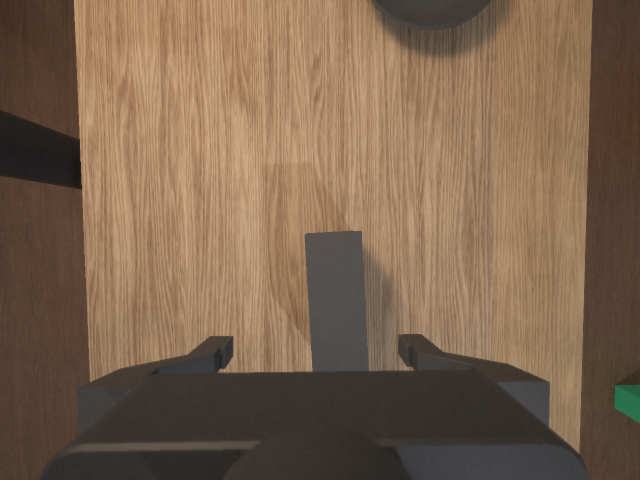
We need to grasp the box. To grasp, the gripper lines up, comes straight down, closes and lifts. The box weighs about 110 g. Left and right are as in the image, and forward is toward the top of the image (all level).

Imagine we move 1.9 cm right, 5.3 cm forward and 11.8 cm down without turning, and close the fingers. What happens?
It's held firmly, and lifts cleanly.
